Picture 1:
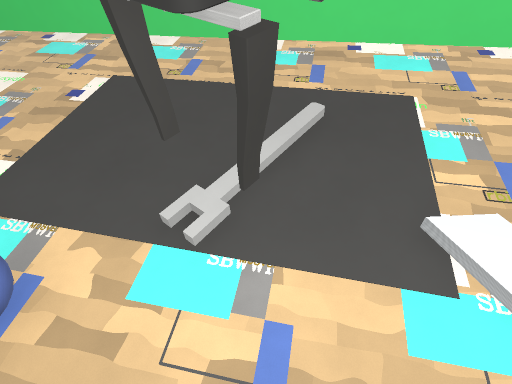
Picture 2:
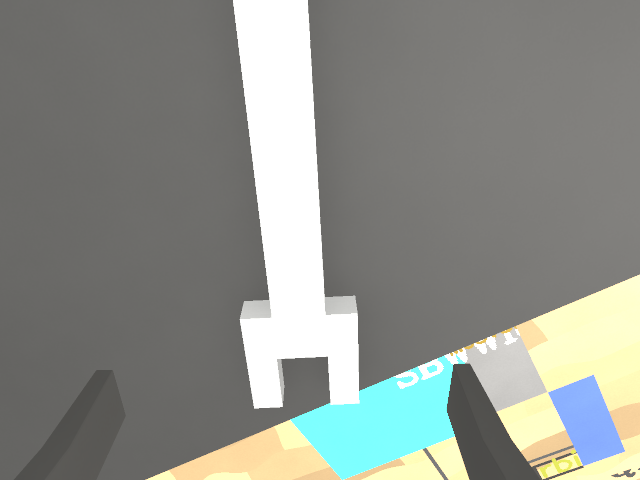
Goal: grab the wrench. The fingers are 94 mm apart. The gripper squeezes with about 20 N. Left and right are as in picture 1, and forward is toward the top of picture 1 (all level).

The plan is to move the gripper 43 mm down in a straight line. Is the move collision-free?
Yes
